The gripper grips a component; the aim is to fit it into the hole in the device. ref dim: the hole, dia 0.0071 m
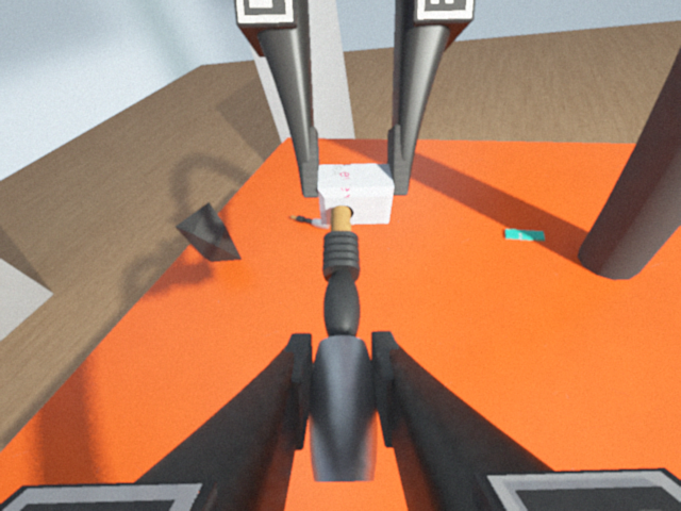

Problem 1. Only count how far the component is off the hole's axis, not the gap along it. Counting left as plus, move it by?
-1.1 mm

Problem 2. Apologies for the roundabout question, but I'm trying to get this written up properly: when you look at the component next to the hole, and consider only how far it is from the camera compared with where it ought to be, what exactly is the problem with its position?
It's too close to the camera

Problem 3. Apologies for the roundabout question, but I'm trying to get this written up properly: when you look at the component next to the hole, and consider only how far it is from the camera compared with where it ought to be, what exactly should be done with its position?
Move it farther from the camera

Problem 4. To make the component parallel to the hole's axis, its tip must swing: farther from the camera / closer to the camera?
Farther

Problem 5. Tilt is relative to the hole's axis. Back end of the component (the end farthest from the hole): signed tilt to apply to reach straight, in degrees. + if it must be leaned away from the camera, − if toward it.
-5°

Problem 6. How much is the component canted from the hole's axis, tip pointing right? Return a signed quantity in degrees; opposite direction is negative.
1

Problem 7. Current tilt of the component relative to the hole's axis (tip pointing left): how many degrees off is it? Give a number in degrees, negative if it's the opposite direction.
-1

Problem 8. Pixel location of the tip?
[340, 211]

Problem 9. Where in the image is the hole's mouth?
[343, 213]

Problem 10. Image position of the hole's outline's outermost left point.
[333, 213]

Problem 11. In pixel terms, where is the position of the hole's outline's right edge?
[353, 212]

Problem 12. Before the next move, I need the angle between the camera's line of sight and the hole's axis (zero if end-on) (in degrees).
41

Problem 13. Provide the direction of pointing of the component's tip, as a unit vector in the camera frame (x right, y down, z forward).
[-0.01, -0.81, 0.59]

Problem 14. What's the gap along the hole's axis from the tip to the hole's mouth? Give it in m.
0.0028 m

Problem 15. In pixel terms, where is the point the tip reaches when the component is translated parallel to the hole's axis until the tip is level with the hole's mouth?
[340, 206]

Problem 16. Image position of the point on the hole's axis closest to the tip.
[344, 218]
